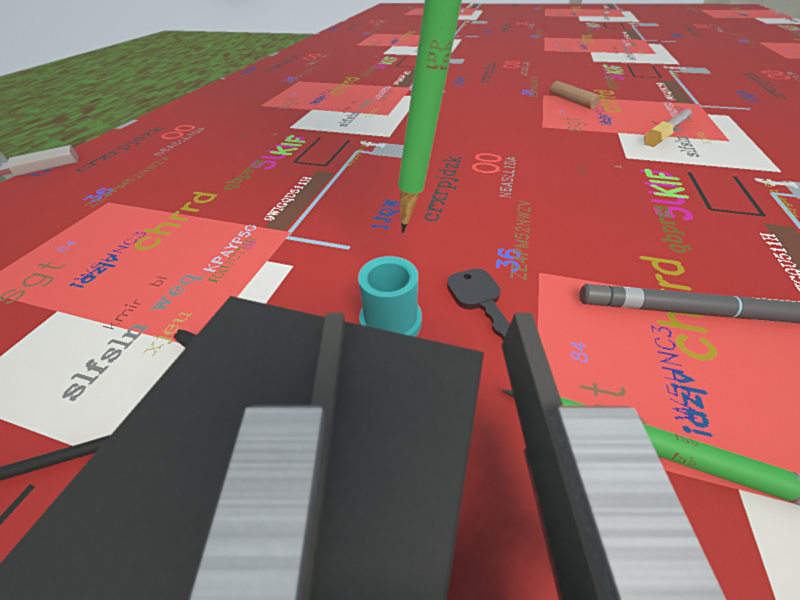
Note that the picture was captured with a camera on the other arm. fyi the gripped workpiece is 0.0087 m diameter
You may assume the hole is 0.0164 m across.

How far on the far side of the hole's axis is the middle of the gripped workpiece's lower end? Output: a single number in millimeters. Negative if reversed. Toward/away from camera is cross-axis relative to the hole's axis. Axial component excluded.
7.1

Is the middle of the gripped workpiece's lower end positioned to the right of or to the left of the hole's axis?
Right

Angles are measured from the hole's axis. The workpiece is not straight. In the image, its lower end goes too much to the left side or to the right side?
left
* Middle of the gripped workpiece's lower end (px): (402, 232)
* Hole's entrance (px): (388, 275)
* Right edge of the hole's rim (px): (409, 274)
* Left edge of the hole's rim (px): (367, 276)
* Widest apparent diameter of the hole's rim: 42 px
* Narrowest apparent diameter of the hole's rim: 29 px
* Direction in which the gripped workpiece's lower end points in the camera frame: [-0.13, 0.69, 0.71]
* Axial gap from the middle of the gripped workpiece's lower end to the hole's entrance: 14.8 mm
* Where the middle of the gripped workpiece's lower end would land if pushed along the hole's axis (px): (403, 263)
